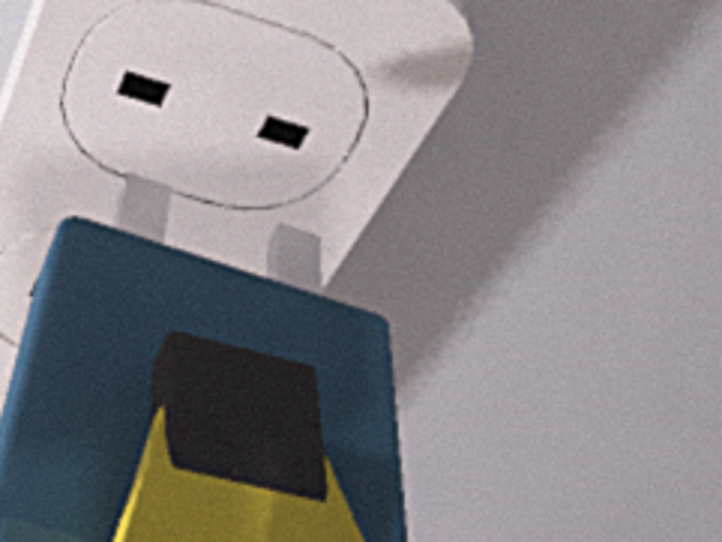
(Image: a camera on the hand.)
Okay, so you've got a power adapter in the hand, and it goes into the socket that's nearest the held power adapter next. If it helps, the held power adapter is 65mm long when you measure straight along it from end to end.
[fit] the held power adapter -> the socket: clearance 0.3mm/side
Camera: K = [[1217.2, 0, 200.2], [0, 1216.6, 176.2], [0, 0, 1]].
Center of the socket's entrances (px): (214, 111)
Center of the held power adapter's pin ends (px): (220, 212)
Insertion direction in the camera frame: [0.02, -0.67, 0.74]
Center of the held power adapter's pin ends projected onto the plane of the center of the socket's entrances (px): (221, 134)
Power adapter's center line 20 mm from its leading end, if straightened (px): (219, 322)
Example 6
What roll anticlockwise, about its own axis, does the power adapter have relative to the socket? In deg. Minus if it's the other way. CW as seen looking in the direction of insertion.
0.8
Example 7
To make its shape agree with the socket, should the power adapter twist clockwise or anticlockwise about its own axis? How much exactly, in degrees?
Clockwise, 0.8 degrees
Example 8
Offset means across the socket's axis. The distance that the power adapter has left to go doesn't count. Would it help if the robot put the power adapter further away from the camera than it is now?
No
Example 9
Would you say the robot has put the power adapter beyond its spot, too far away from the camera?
Yes
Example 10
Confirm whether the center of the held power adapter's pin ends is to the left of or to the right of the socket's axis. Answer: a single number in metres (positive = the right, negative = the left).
0.001
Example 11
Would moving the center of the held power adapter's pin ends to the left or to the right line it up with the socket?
Left
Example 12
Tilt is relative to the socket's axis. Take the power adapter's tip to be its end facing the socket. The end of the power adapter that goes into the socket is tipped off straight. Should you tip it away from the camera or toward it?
toward
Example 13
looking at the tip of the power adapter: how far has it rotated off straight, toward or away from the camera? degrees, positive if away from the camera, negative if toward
+5.9°
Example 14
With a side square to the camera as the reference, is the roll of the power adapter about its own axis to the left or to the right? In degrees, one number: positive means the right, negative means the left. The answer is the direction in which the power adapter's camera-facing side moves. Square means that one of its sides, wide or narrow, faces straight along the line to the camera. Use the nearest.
17.1
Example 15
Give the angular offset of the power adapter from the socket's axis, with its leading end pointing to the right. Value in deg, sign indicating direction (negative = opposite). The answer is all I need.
2.5
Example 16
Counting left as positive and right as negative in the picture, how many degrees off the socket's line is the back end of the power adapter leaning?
2.5°
